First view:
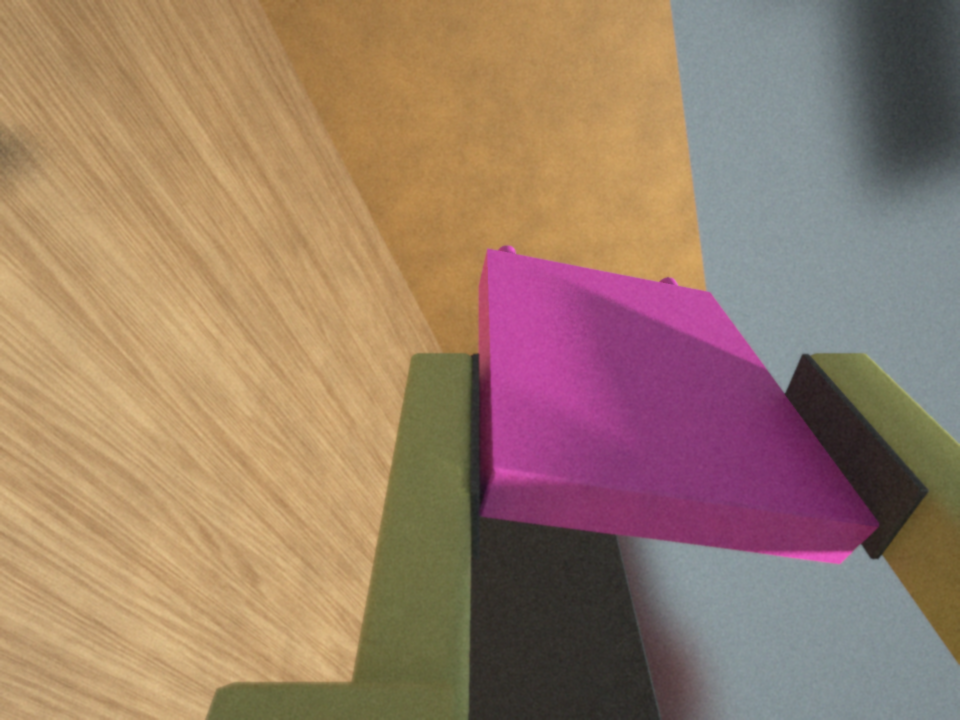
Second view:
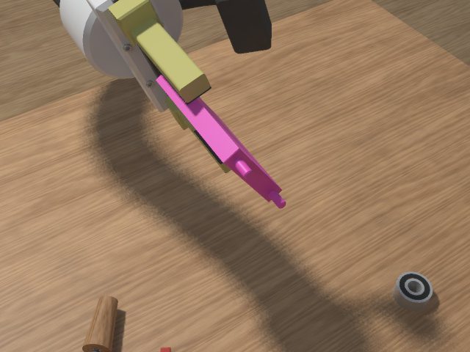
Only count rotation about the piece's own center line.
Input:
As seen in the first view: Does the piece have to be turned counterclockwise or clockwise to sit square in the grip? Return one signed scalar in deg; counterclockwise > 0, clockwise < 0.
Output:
11.8
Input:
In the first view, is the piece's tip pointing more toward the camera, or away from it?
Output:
away
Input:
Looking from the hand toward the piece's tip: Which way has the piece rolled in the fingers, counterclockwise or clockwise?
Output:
clockwise
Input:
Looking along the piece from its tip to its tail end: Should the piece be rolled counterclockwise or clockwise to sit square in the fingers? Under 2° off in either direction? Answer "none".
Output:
clockwise
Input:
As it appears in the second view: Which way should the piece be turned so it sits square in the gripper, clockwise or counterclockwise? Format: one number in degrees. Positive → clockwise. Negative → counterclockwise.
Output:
11.8
